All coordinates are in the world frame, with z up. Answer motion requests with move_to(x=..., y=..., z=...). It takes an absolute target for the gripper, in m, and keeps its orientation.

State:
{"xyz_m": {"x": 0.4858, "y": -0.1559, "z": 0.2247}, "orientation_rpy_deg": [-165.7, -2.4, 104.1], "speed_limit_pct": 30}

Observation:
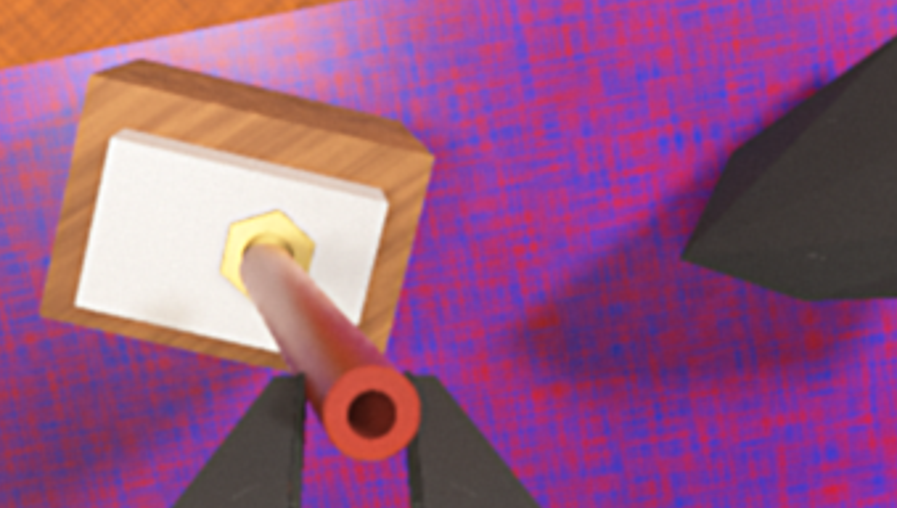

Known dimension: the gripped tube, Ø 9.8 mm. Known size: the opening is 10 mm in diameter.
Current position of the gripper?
{"x": 0.4858, "y": -0.1559, "z": 0.2247}
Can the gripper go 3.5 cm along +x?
move_to(x=0.5208, y=-0.1559, z=0.2247)
